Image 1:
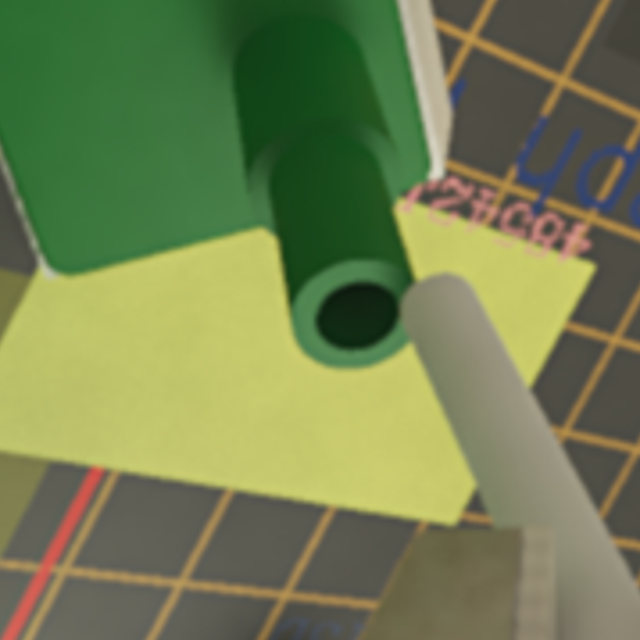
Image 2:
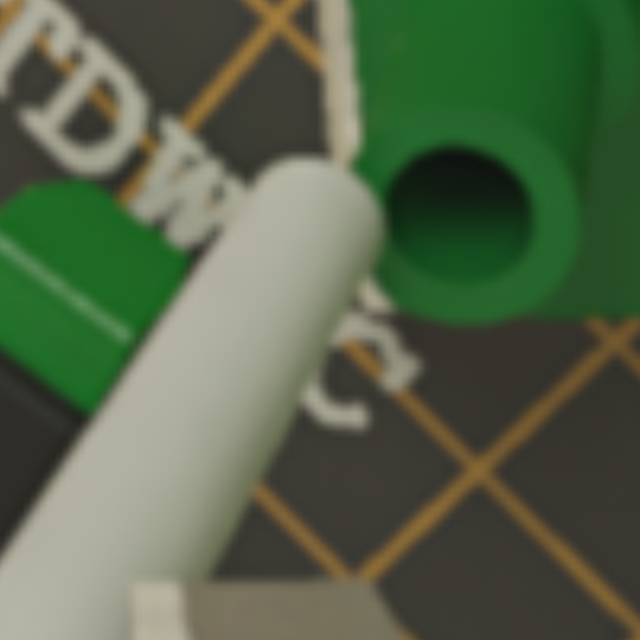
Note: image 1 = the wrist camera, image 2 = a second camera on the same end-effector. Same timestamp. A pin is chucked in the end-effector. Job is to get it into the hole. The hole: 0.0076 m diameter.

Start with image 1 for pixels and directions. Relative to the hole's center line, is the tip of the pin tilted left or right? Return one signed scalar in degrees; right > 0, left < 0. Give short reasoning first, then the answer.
Tip at (438, 306)
30 mm back along its center line: (551, 532)
If it were straight, that would be at (515, 543)
The difference has a component of 37.6 px right
At about 14.04 px/mm, that's 37.6 / 14.04 = 2.7 mm
Its tail end leans asin(2.7 / 30) = 5° that way, so its tip points left
Final answer: -5

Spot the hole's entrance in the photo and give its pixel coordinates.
(357, 316)

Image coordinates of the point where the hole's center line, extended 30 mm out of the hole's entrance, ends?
(415, 556)

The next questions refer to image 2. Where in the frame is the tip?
(313, 224)

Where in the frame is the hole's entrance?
(458, 215)

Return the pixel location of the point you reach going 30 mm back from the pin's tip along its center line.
(131, 527)

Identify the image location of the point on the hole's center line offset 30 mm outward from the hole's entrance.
(381, 525)

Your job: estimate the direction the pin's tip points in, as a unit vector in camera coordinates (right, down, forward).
[0.37, -0.26, 0.89]

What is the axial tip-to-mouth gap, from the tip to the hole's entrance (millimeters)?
1.6 mm

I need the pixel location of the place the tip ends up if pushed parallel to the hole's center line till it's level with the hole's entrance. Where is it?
(318, 211)

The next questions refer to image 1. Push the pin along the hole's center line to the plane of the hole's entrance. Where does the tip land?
(435, 296)

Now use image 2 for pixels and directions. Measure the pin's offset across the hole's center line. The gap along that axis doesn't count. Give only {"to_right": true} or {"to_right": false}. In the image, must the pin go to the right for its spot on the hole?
{"to_right": true}

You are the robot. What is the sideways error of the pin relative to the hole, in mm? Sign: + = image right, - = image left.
-6.7 mm

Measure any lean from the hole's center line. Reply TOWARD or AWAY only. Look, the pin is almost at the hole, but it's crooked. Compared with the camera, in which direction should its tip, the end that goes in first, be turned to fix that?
AWAY

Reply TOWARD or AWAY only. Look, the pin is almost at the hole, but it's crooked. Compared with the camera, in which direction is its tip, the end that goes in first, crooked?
TOWARD
